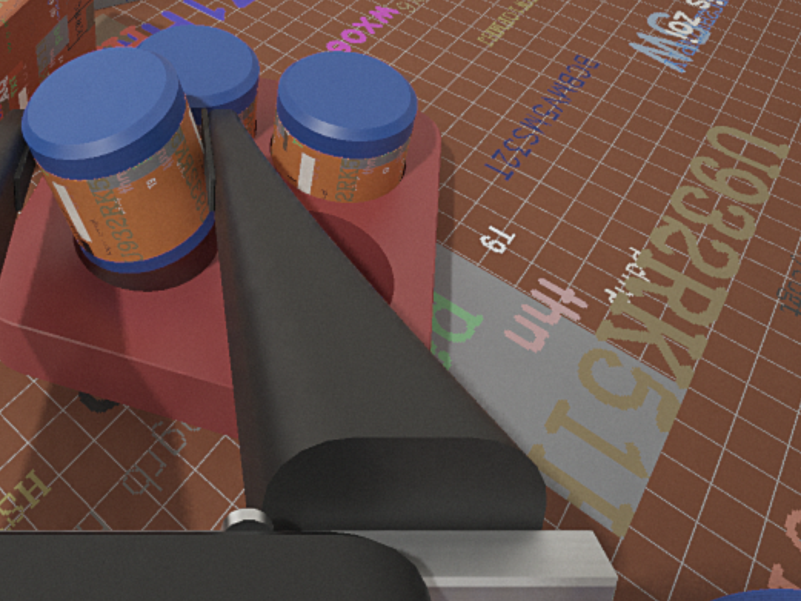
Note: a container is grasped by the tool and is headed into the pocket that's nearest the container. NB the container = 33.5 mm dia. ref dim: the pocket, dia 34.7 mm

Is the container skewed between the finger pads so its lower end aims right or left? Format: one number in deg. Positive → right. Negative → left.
16
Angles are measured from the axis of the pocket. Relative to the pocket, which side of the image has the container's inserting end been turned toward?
Right
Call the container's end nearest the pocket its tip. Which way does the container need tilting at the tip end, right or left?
Left
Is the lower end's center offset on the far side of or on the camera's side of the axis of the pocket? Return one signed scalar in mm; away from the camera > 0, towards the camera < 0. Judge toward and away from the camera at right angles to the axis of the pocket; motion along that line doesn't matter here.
-2
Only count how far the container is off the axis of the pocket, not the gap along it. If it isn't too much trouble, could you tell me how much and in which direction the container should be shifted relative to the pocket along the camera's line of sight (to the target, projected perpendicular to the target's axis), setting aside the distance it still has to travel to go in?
2 mm away from the camera
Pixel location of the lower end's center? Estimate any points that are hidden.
(149, 217)
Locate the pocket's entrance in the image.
(147, 229)
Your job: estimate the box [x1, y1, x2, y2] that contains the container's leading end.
[88, 169, 212, 271]
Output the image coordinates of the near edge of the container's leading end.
(150, 269)
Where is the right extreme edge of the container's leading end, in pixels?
(212, 203)
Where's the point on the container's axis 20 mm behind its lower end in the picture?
(122, 154)
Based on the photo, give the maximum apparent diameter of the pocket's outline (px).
149
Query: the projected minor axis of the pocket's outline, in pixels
116
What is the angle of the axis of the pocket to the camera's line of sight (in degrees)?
41
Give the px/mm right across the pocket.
4.3
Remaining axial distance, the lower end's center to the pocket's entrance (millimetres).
6 mm
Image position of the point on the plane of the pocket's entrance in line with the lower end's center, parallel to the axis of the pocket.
(150, 234)
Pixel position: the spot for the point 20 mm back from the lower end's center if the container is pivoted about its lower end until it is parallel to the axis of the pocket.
(149, 153)
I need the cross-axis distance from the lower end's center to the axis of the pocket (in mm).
2
